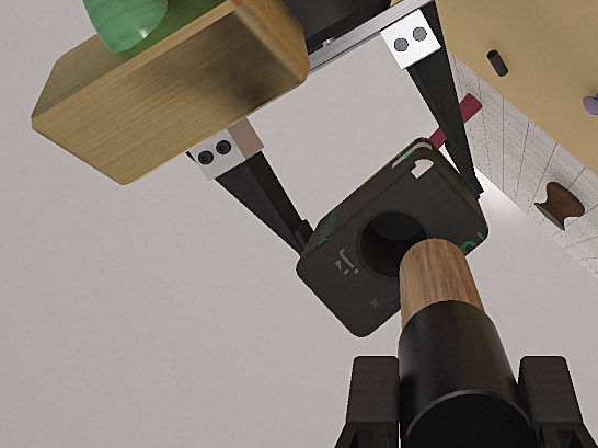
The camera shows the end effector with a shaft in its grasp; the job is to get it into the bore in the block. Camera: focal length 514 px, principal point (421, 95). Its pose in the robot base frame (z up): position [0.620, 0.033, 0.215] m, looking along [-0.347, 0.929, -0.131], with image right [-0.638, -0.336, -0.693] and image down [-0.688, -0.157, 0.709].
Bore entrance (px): (393, 246)
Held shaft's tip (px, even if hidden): (433, 269)
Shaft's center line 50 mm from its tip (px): (450, 356)
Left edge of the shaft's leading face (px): (405, 269)
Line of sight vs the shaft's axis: 25 degrees
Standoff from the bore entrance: 3.3 mm
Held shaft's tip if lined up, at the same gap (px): (393, 250)
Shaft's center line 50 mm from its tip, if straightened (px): (440, 358)
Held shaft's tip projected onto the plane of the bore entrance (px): (433, 265)
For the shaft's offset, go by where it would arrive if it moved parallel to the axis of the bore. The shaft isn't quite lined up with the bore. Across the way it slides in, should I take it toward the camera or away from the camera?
toward
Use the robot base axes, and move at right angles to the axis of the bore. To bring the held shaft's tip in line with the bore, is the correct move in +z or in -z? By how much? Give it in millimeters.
+z, 4.9 mm
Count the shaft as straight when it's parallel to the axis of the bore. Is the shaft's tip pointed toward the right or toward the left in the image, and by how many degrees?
Toward the left, 3°
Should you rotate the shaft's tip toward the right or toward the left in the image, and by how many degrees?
Toward the right, 3°
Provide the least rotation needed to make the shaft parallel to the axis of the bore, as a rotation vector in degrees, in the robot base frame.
[-2, 0, 2]
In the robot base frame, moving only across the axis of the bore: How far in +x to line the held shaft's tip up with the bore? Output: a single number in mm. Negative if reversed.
14.0
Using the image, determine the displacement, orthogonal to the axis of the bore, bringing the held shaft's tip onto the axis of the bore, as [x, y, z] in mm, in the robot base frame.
[14.0, 4.9, 4.9]
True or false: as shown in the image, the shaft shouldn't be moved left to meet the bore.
False
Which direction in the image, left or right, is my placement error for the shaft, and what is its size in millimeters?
Right, 14.0 mm
